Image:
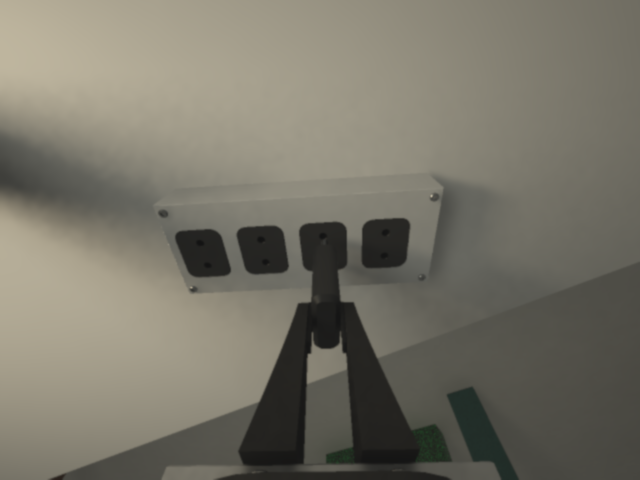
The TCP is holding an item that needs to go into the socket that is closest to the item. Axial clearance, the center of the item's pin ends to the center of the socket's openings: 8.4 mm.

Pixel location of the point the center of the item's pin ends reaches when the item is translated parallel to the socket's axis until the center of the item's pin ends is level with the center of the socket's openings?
[324, 247]

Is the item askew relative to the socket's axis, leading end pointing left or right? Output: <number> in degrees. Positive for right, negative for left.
0

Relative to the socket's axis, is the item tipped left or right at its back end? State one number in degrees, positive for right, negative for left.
0

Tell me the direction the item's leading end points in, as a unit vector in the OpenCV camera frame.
[0.00, -0.51, 0.86]

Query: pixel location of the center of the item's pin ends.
[324, 253]

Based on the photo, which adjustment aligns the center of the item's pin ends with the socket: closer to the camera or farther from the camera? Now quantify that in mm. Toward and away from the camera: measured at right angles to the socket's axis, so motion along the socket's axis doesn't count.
Farther, 1 mm

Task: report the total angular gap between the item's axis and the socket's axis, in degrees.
0 degrees
